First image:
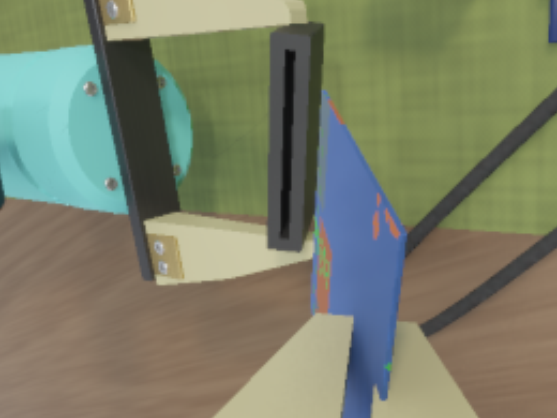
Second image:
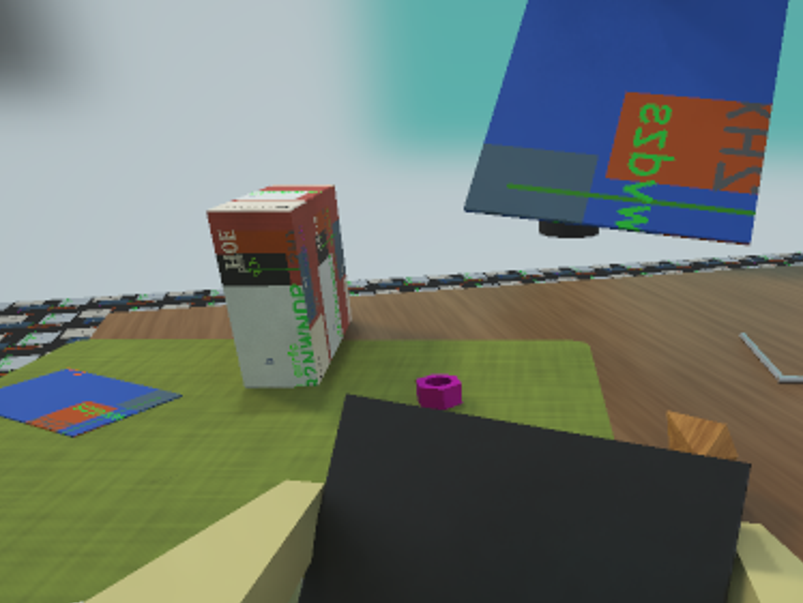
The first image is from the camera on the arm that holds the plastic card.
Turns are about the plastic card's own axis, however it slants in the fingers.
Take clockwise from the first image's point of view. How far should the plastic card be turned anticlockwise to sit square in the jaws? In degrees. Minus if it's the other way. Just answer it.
0
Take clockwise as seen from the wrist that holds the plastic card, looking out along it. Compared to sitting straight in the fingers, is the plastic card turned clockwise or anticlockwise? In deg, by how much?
0°
